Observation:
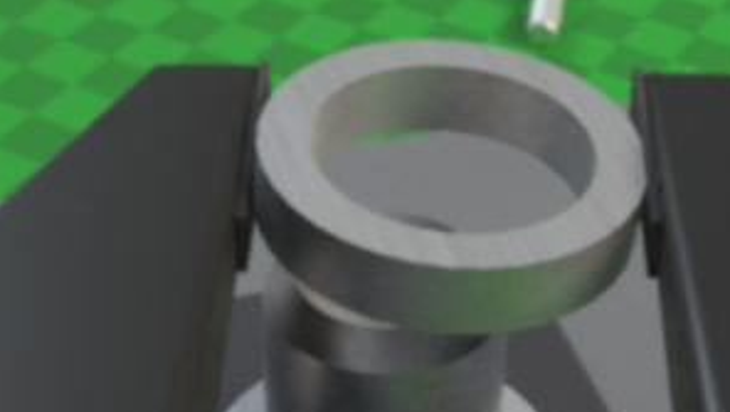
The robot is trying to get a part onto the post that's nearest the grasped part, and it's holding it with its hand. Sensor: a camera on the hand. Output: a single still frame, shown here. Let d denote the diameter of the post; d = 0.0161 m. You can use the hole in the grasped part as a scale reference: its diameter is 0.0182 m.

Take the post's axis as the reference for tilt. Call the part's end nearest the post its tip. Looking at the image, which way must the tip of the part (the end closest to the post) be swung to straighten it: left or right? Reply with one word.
right
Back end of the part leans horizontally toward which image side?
Right
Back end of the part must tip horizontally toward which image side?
Left
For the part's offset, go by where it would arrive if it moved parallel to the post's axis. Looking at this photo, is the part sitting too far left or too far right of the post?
It's sitting too far right.
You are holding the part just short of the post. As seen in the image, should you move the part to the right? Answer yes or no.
No
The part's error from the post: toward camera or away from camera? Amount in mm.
Away from camera, 0.7 mm.
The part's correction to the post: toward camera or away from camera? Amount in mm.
Toward camera, 0.7 mm.
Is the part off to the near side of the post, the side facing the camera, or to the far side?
far
